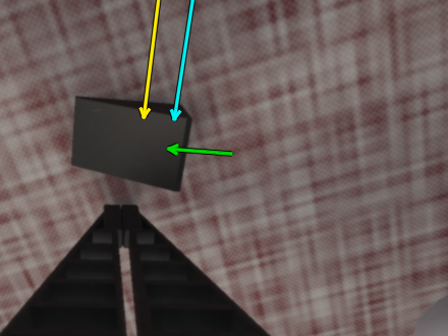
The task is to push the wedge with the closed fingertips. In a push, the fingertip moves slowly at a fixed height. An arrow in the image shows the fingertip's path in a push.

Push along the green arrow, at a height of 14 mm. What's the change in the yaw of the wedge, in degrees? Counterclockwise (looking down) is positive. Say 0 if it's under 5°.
0

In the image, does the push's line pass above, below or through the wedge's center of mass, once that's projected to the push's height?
Through it
